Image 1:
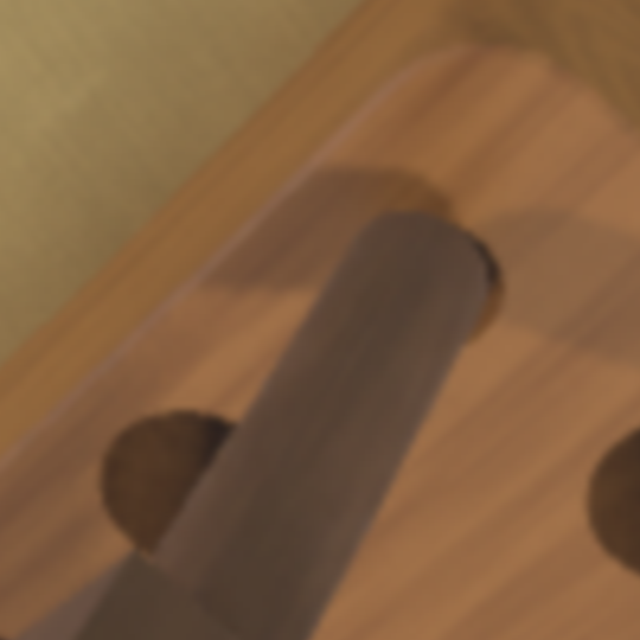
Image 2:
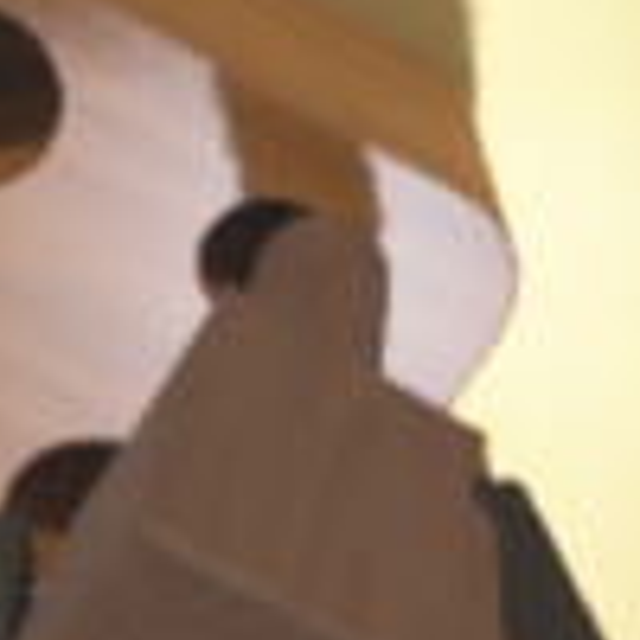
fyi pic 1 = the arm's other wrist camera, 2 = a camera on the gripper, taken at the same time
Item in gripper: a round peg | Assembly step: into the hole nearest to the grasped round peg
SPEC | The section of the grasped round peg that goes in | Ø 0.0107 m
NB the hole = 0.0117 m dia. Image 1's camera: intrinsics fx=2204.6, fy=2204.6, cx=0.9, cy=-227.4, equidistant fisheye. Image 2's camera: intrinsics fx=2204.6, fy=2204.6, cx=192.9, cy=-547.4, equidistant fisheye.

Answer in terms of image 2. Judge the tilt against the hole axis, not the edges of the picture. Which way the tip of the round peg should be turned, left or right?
It should be turned to the left.
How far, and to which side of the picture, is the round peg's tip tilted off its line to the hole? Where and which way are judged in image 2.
4° to the right
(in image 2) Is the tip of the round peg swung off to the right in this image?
Yes.
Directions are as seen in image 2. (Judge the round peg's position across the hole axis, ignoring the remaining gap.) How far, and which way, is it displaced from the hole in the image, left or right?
5 mm right
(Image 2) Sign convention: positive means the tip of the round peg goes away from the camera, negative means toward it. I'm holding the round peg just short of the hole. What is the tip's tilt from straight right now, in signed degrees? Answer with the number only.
9
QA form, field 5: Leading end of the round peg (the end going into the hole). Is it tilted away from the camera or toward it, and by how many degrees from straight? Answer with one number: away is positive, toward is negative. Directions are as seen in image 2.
9°
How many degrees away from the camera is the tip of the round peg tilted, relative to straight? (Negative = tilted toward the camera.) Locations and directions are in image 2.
9°
